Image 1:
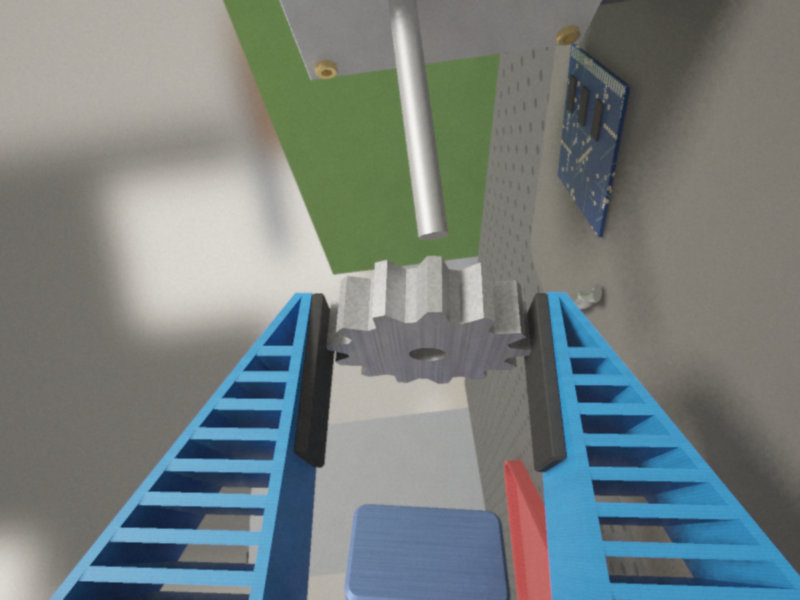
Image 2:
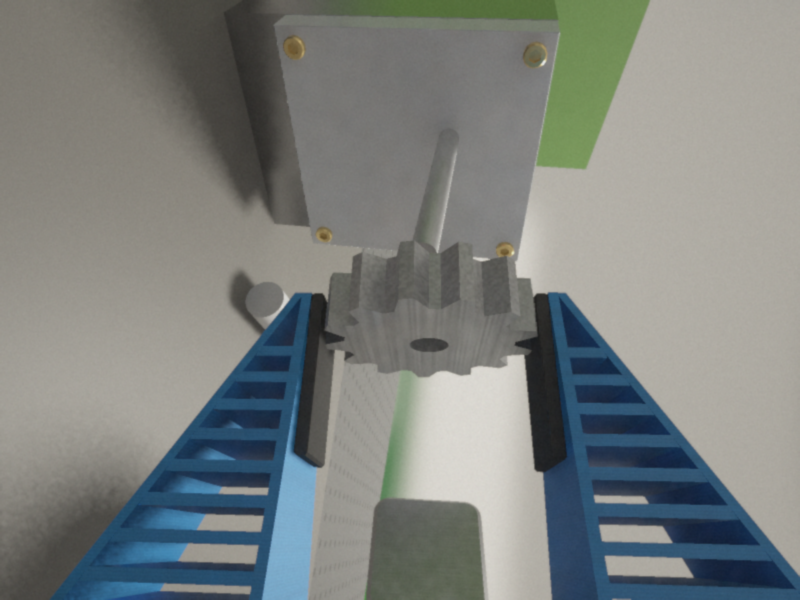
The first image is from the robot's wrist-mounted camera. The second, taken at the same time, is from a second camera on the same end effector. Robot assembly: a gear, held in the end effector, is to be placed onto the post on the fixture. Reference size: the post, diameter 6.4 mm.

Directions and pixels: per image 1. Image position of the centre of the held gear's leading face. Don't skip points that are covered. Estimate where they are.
(427, 306)

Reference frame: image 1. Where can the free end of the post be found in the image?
(433, 235)

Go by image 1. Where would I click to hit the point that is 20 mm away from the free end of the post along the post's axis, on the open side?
(446, 328)

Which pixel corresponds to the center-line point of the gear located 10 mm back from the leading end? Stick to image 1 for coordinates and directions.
(427, 350)

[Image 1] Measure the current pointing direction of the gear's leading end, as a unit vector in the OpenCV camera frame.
[0.03, -0.89, 0.45]

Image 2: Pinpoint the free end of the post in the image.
(423, 253)

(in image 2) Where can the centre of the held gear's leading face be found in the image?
(429, 295)

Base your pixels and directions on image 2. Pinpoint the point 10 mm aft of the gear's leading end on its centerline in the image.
(429, 341)

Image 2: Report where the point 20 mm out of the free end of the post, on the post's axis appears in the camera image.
(409, 316)

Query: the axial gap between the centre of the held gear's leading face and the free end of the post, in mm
15

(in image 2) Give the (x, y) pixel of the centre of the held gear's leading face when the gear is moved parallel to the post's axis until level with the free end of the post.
(437, 250)

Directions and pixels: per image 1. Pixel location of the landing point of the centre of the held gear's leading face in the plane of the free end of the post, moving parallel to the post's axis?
(418, 238)

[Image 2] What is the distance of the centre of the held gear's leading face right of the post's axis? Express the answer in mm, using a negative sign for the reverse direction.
3

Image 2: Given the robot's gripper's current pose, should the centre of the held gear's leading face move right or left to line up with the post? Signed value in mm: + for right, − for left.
-3

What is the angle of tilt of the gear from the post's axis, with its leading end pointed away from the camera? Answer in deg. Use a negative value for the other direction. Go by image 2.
-18.8

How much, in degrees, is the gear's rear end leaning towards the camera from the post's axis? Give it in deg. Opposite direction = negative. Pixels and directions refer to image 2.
-18.8

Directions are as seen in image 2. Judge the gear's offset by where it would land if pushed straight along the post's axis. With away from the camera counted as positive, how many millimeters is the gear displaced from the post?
-2 mm

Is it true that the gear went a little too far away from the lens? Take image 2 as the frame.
No

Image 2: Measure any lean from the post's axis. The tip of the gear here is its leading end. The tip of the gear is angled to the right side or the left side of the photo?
It is angled to the left side.

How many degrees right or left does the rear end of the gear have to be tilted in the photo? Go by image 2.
10.0° left.
